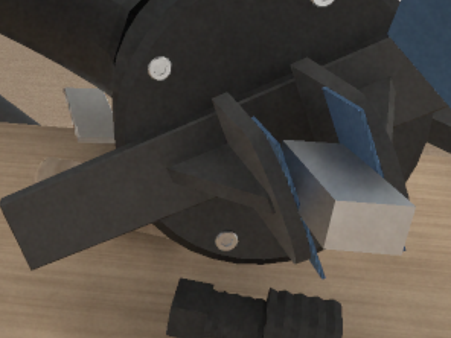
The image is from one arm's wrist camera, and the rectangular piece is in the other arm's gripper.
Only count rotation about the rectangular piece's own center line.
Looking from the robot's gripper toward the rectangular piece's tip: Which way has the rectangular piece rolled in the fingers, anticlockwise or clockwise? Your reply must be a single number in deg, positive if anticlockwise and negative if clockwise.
28.4
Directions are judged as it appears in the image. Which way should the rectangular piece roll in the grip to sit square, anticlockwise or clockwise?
Anticlockwise
